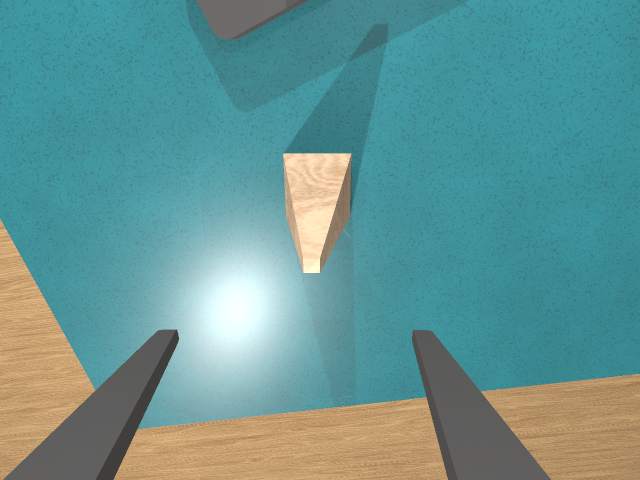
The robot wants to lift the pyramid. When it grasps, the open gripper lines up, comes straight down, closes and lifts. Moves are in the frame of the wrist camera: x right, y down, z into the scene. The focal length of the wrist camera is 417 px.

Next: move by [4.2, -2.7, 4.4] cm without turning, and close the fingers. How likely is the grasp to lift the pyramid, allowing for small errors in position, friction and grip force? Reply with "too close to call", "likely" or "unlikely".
unlikely
